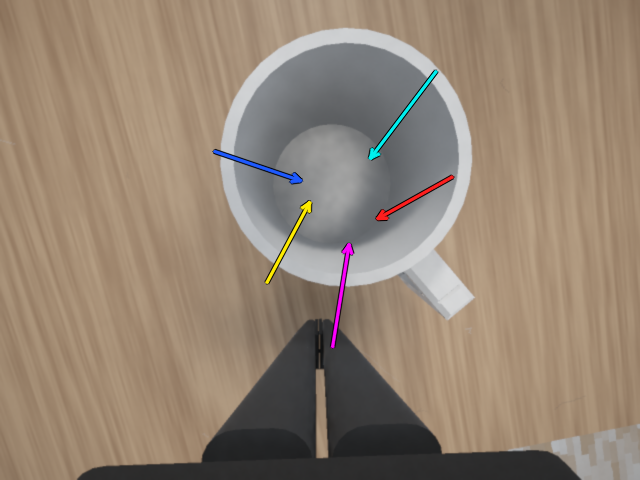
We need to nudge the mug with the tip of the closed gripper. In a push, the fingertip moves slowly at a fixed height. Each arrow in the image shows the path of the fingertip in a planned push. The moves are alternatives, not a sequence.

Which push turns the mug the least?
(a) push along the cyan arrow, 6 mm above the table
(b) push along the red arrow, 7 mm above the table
(a)

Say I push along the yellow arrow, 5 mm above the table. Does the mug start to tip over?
No.

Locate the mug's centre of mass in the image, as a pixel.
(345, 191)
